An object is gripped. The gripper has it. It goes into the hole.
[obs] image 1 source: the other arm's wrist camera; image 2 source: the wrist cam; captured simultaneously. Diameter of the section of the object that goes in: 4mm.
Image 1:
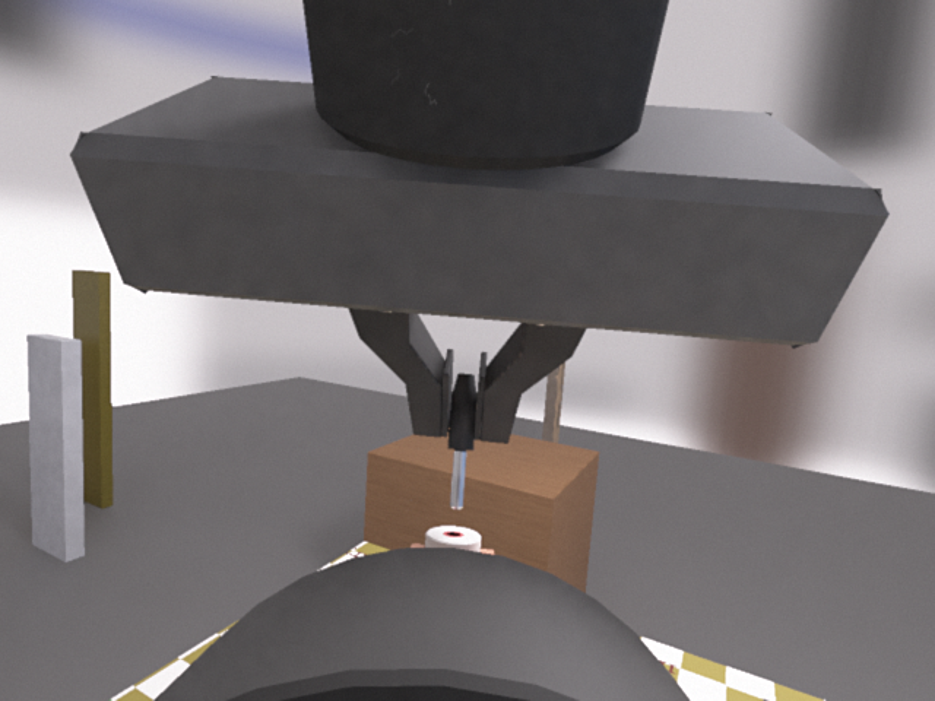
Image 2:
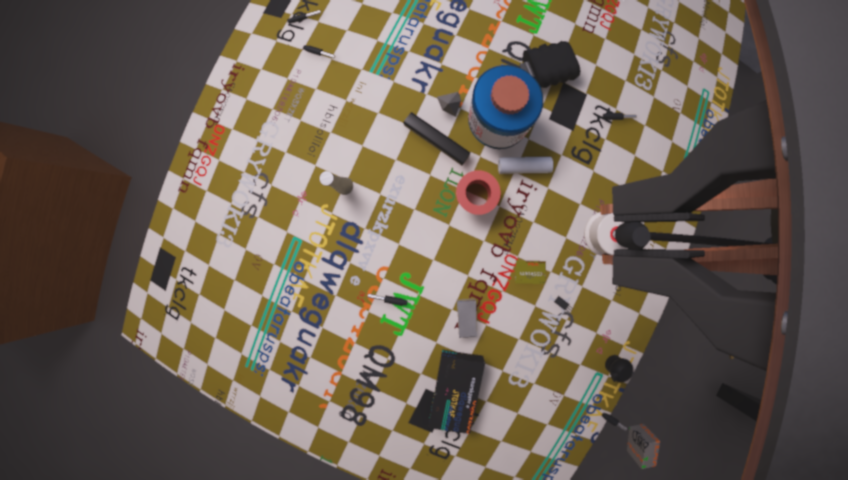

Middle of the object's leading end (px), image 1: (456, 508)
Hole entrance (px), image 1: (453, 534)
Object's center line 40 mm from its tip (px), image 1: (465, 379)
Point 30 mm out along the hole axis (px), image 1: (461, 436)
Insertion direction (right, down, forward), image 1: [-0.08, 1.00, -0.04]
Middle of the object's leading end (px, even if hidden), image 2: (618, 234)
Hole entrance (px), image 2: (617, 234)
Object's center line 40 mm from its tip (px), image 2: (640, 236)
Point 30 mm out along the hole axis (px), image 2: (640, 234)
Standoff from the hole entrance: 7.5 mm
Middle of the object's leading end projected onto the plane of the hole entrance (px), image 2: (613, 234)
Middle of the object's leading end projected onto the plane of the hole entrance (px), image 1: (454, 532)

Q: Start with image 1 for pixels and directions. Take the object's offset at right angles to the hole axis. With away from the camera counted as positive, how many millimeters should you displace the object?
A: -1.8 mm

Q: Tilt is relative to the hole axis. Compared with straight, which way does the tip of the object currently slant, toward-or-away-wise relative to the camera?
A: Toward the camera

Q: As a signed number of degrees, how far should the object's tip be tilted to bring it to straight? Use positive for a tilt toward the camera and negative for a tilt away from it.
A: -5°
